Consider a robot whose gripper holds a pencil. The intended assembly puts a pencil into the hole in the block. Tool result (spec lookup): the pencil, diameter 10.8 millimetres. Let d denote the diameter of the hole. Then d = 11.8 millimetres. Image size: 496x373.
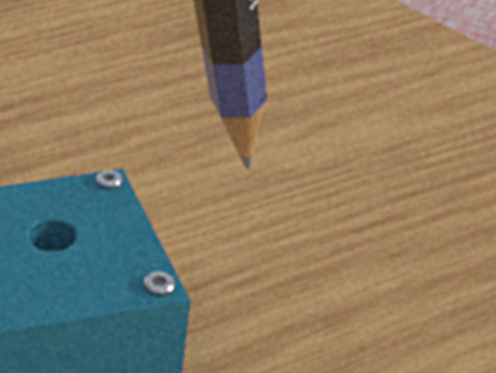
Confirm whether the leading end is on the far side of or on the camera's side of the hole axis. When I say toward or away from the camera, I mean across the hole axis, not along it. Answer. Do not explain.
Camera's side
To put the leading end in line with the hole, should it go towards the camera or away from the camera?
Away
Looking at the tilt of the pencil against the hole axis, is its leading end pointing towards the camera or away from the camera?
Away
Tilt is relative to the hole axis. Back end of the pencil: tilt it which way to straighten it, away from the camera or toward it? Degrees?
Away from the camera, 16°
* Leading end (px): x=247, y=167
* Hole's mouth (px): x=52, y=234
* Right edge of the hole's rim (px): x=76, y=236
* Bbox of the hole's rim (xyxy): [28, 218, 76, 250]
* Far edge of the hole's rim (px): x=55, y=219
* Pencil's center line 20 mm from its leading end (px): x=239, y=104
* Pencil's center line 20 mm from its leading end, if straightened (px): x=260, y=86
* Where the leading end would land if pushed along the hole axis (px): x=232, y=268
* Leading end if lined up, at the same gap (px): x=51, y=136
